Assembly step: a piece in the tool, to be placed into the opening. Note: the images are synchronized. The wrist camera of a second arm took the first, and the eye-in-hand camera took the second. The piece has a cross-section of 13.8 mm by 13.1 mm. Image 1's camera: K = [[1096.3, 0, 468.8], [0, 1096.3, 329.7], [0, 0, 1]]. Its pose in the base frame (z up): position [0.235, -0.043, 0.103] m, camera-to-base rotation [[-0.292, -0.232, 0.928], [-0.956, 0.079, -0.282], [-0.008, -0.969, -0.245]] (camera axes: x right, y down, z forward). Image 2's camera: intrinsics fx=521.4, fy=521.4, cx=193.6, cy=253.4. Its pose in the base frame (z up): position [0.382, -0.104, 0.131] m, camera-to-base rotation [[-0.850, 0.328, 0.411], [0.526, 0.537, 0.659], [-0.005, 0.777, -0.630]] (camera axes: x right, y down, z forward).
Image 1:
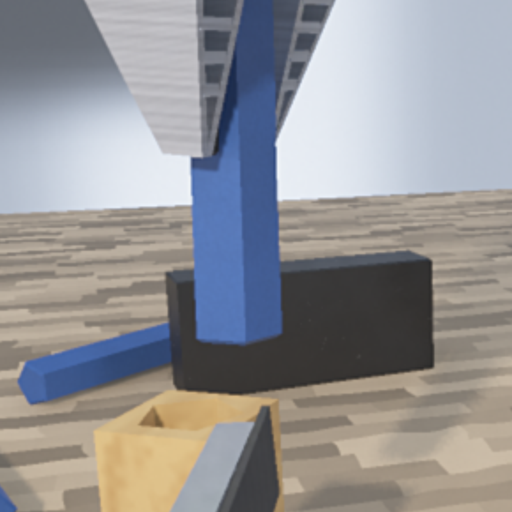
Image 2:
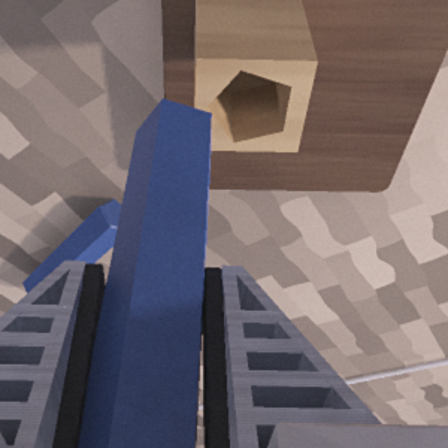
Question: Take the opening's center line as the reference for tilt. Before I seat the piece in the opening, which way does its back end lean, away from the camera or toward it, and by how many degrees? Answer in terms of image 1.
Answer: Away from the camera, by 2 degrees.
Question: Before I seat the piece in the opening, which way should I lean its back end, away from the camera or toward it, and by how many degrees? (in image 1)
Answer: Toward the camera, by 2 degrees.
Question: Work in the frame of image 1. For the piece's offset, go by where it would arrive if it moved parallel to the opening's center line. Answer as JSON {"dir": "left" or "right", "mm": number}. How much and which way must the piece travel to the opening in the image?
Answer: {"dir": "left", "mm": 8.3}
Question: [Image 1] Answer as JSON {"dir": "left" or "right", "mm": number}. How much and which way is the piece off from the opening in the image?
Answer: {"dir": "right", "mm": 8.3}
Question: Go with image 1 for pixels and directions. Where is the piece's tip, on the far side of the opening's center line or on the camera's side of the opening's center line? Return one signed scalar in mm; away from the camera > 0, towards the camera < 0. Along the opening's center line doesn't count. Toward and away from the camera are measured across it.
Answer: 10.9
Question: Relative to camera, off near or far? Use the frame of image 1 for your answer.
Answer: Far
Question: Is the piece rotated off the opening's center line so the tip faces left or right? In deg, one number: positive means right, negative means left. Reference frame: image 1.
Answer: -2
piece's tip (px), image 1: (237, 337)
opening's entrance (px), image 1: (189, 414)
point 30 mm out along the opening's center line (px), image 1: (175, 224)
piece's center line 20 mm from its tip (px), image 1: (233, 216)
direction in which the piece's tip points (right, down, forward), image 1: [-0.01, 0.98, 0.20]
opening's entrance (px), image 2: (251, 109)
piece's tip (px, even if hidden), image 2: (177, 130)
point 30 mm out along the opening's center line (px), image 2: (263, 227)
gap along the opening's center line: 9.2 mm
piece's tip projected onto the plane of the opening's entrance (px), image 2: (179, 99)
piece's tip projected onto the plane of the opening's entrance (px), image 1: (241, 390)
